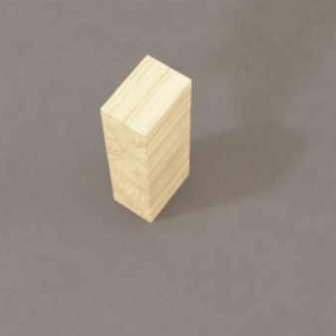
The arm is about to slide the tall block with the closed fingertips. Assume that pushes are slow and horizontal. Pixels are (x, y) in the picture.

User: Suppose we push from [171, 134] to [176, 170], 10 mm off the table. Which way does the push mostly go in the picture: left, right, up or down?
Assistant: down

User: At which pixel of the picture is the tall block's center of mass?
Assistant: [149, 145]

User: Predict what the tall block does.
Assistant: It slides, and turns clockwise by about 20° (seen from above).
